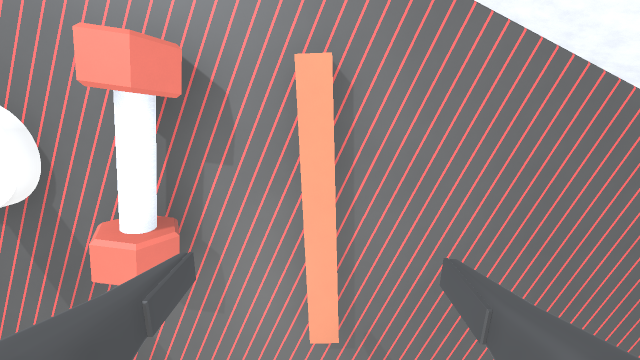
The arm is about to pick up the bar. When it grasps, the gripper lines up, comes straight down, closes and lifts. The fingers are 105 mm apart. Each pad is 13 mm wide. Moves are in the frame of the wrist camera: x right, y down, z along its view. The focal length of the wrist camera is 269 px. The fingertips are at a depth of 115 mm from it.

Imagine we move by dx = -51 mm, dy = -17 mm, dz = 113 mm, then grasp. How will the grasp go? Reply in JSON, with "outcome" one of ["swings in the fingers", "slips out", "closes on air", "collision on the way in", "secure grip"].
{"outcome": "collision on the way in"}

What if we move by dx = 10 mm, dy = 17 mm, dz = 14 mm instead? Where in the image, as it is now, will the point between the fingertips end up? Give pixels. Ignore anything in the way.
[338, 294]

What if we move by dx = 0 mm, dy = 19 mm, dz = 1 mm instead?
[318, 311]
